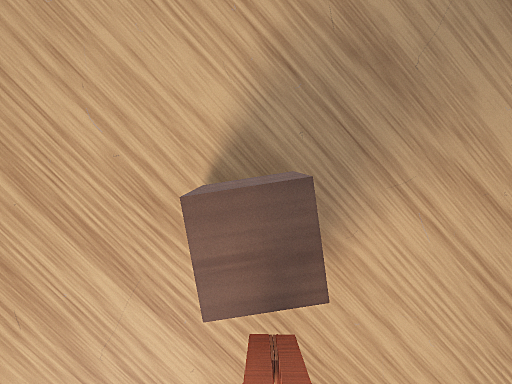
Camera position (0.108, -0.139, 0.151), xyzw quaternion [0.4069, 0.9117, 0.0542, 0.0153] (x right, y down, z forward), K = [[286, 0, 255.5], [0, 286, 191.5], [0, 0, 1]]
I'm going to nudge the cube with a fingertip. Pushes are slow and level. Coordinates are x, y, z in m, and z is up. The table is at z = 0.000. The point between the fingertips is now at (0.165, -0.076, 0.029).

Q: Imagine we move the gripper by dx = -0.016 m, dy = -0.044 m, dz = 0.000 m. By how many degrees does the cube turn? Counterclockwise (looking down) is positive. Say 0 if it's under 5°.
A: -25
